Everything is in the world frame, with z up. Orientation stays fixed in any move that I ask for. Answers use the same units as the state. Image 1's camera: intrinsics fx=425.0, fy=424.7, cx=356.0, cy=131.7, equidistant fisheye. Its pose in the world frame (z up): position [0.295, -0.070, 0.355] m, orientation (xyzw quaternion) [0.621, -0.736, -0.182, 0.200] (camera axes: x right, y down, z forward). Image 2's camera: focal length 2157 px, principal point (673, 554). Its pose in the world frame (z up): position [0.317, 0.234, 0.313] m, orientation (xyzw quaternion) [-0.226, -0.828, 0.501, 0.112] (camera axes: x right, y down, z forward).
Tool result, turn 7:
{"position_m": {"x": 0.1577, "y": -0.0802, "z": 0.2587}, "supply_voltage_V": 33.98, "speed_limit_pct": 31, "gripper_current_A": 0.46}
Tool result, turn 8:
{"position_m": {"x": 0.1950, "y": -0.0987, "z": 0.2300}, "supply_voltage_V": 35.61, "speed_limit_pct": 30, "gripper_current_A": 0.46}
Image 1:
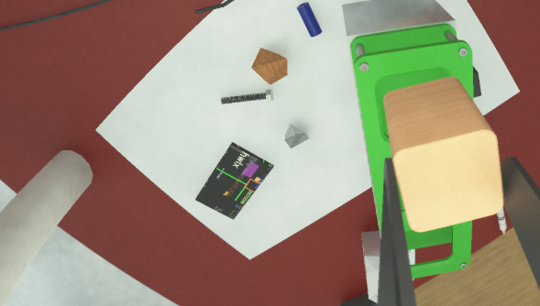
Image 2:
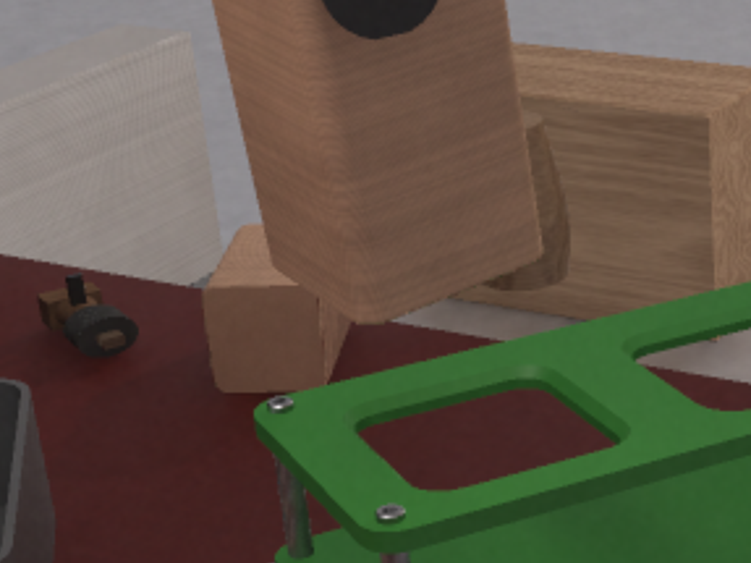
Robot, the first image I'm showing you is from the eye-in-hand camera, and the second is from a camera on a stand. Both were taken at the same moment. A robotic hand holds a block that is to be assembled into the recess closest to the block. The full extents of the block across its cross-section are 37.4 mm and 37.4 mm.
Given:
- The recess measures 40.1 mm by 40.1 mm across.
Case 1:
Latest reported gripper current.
0.46 A

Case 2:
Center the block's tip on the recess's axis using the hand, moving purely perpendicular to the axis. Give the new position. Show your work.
Now at {"x": 0.1950, "y": -0.0987, "z": 0.2300}
Move by {"x": -0.0117, "y": 0.0000, "z": 0.0000}
x: 0.1950 - 0.0117 = 0.1833
y: -0.0987 + 0.0000 = -0.0987
z: 0.2300 + 0.0000 = 0.2300
Final answer: {"x": 0.1833, "y": -0.0987, "z": 0.2300}

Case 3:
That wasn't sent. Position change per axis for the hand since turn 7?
{"x": 0.0373, "y": -0.0185, "z": -0.0287}

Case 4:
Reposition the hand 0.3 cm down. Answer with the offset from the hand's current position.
{"x": 0.0000, "y": 0.0000, "z": -0.0030}
